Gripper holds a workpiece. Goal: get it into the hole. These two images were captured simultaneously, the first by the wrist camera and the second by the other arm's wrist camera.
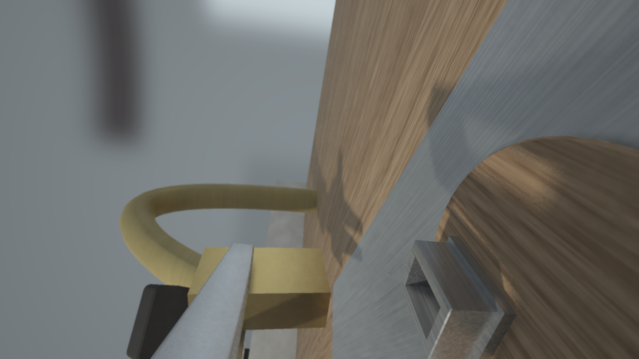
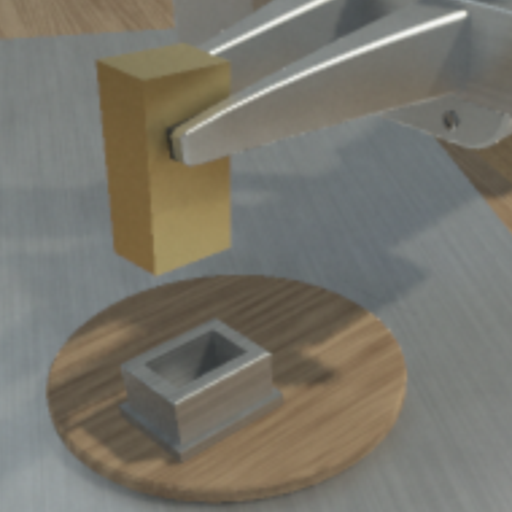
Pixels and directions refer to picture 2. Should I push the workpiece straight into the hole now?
No. Tilt the workpiece's rear end 5° left and 2° toward the camera, pivoting on its tip. Roll it 4° clockwise, as seen from its rear end. Shift the workpiece 1.8 mm right and 3.7 mm away from the camera. Then push it straight in.
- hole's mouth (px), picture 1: (420, 295)
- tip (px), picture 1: (322, 284)
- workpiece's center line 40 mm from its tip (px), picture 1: (201, 286)
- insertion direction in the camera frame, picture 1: [0.99, 0.10, 0.09]
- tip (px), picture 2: (173, 249)
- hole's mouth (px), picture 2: (196, 357)
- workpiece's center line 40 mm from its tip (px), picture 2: (164, 65)
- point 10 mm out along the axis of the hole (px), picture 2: (191, 325)
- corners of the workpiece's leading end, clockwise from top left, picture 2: (114, 252), (190, 225), (231, 247), (155, 276)
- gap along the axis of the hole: 33.3 mm
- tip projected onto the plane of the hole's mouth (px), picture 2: (190, 366)
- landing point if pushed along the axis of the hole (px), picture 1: (415, 291)

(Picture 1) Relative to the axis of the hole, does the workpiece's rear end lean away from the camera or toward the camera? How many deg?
toward, 3°
